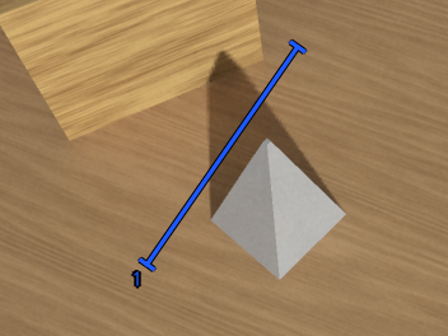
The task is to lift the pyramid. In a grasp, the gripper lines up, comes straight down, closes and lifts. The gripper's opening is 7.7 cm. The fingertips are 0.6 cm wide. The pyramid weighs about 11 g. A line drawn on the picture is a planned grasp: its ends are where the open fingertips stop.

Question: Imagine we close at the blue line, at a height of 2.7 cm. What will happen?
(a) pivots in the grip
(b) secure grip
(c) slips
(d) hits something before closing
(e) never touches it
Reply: e
